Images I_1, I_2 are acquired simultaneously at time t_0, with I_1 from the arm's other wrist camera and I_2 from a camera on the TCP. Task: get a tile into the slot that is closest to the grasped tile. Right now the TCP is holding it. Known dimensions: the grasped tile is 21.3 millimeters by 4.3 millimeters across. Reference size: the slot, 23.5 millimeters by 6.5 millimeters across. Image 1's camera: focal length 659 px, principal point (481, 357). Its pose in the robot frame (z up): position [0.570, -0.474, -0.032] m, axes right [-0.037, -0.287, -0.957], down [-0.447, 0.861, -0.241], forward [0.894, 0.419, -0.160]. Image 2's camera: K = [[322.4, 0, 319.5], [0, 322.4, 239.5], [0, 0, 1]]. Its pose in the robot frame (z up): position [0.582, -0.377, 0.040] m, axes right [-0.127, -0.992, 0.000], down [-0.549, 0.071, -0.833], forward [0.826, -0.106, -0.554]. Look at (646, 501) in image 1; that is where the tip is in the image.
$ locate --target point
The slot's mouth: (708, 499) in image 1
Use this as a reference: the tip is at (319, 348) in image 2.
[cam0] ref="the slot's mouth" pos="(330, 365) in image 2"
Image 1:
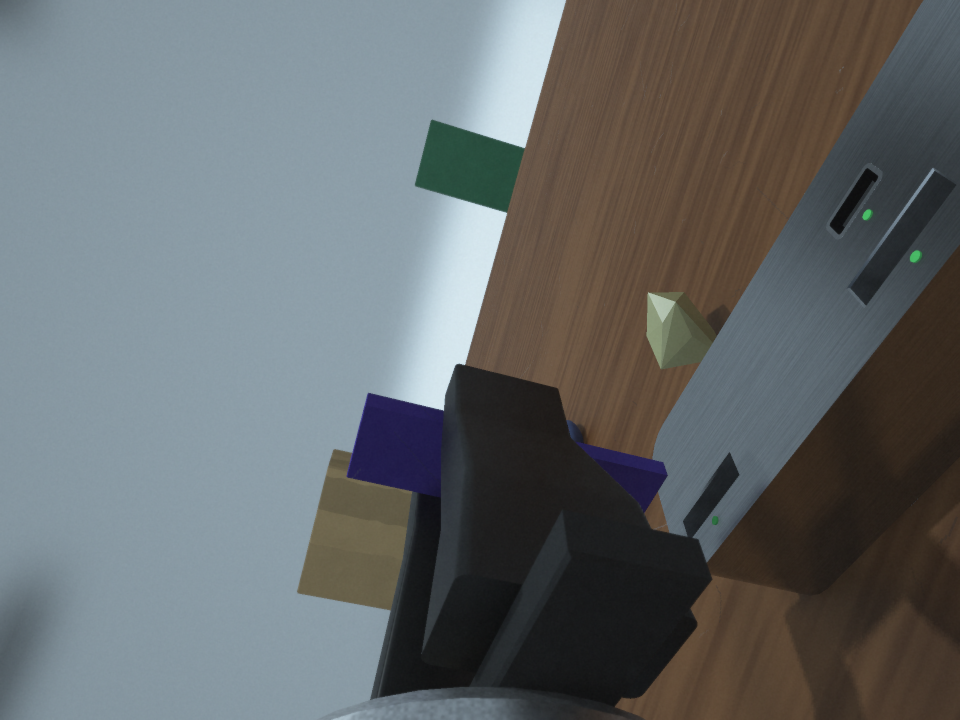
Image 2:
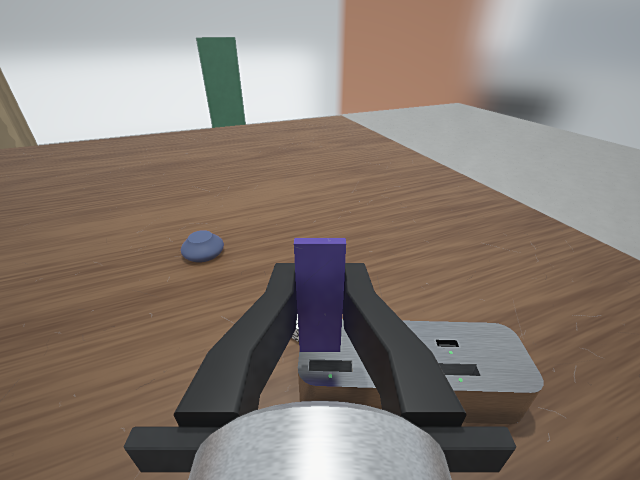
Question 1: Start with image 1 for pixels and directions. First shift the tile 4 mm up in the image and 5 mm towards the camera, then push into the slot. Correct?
Yes. It's already straight, so go ahead.
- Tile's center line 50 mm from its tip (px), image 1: (439, 454)
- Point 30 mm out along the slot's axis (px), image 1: (587, 471)
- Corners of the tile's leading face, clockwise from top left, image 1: (664, 462), (668, 475), (629, 537), (626, 524)
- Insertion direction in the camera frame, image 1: [0.96, 0.24, 0.16]
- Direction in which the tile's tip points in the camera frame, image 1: [0.96, 0.24, 0.16]
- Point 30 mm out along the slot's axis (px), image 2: (331, 328)
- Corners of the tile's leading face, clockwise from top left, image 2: (300, 345), (339, 345), (340, 352), (299, 352)
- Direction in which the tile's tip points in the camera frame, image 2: [0.00, 0.83, 0.55]
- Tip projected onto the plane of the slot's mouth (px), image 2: (319, 363)
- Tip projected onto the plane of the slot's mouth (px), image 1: (695, 512)
